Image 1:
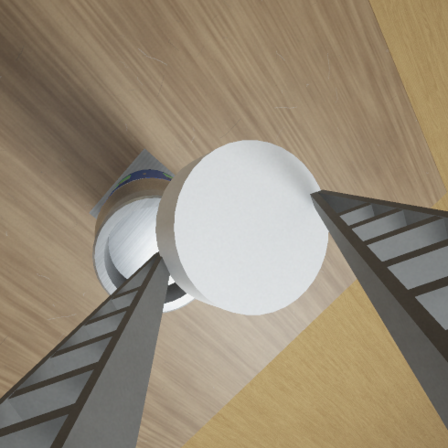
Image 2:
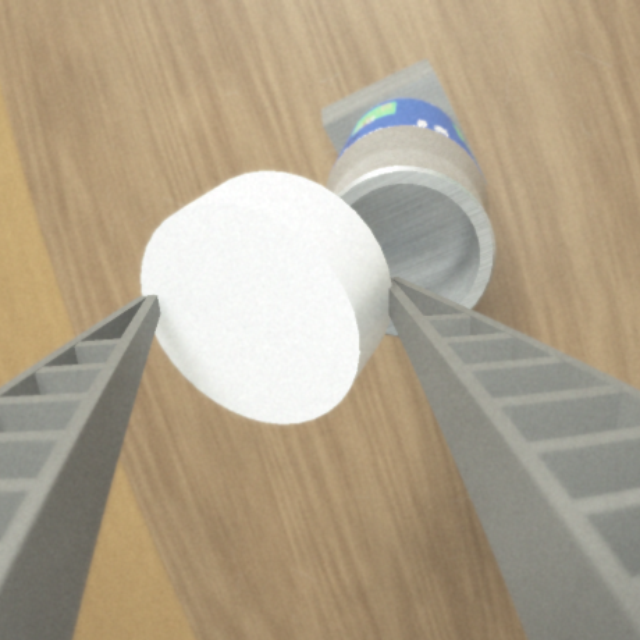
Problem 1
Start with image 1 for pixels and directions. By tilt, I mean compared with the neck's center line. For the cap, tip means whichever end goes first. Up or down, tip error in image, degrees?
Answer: Down 11°
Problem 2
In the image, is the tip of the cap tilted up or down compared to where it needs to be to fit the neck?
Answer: down
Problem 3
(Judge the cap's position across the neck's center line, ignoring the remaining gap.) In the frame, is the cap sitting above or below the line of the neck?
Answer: Above
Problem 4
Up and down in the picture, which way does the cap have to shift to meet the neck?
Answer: Down
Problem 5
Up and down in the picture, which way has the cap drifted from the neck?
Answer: Up
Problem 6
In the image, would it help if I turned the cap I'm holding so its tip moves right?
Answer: Yes
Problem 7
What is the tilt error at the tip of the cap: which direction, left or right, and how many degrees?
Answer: Left, 14°
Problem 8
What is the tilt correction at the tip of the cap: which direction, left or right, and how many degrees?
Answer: Right, 14°
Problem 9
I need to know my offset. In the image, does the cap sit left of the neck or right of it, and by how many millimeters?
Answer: Right of it, 21.3 mm
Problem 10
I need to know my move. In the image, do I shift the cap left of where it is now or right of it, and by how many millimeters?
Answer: Left of it, 21.3 mm
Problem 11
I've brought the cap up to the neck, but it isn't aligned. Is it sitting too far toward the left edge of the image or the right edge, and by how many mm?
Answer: The right edge, 21.3 mm
